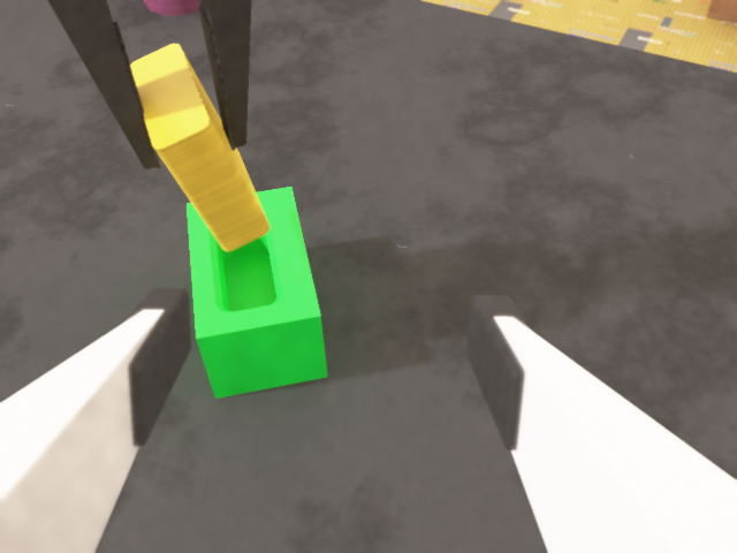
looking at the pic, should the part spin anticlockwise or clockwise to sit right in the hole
clockwise

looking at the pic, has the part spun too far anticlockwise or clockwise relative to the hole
anticlockwise

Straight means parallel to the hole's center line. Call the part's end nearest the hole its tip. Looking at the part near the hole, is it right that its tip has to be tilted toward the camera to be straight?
Yes

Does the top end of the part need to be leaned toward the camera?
No

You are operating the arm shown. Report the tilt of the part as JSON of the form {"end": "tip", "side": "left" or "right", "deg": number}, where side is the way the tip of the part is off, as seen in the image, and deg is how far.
{"end": "tip", "side": "right", "deg": 14}

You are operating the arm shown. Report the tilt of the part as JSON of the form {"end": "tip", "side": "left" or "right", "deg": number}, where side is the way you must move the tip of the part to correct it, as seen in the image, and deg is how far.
{"end": "tip", "side": "left", "deg": 14}
